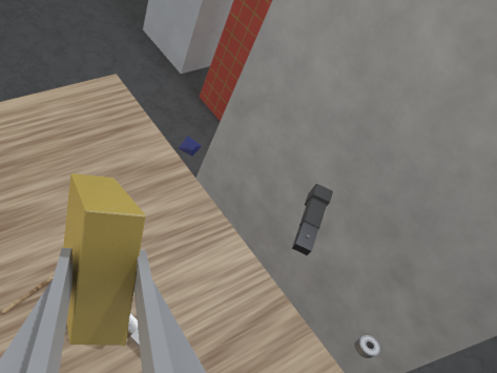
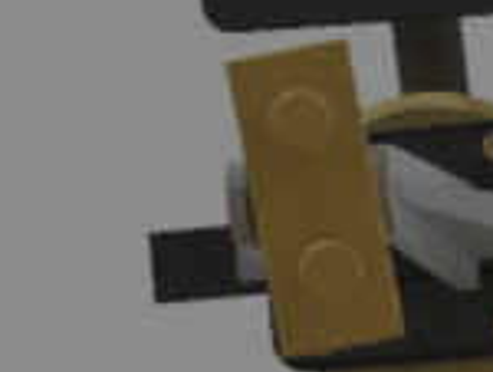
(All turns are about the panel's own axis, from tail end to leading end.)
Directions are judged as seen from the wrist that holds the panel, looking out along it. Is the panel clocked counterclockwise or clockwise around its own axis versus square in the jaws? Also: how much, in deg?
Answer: Clockwise, 6 degrees
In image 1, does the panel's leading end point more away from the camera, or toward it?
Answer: Away
